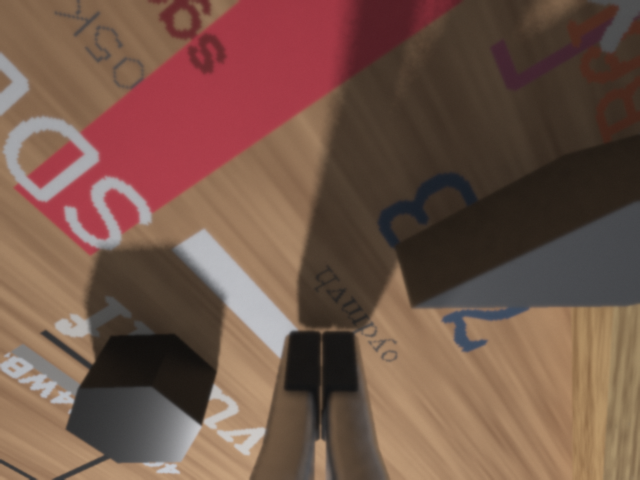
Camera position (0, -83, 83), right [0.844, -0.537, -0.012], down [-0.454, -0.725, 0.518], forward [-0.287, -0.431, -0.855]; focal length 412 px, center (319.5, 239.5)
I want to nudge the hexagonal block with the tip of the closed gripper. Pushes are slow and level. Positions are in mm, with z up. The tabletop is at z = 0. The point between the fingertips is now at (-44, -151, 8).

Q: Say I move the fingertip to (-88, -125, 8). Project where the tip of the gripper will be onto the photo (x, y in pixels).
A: (125, 361)

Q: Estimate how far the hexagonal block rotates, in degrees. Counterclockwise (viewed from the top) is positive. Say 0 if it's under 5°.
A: 40
